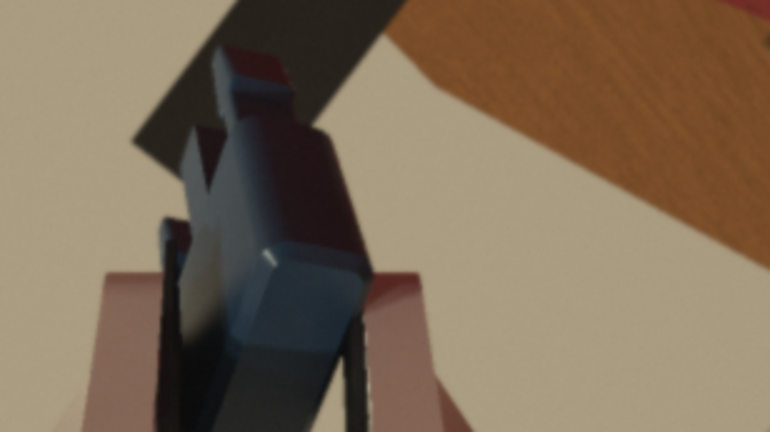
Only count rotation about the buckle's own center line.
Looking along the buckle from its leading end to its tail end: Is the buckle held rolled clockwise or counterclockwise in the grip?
counterclockwise

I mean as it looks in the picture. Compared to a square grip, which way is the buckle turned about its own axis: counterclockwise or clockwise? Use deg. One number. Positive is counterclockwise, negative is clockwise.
-17
